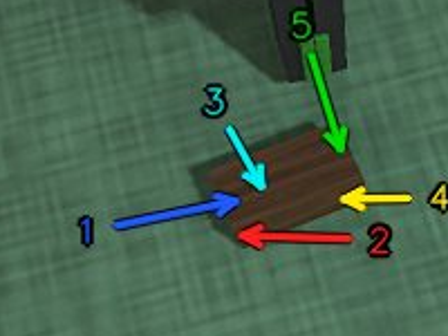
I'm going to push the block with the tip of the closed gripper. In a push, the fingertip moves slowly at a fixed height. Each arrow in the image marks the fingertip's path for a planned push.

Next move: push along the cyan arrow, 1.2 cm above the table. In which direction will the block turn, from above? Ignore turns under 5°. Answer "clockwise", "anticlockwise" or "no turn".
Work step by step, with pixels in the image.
The push goes from (229, 129) to (261, 186).
In the image, it goes mostly down.
The center of mass is at (289, 186). Projected to the push's height, it's at (288, 181).
The push's line passes left of the center of mass.
Pushing down, left of the center of mass, turns it counterclockwise.
Answer: anticlockwise
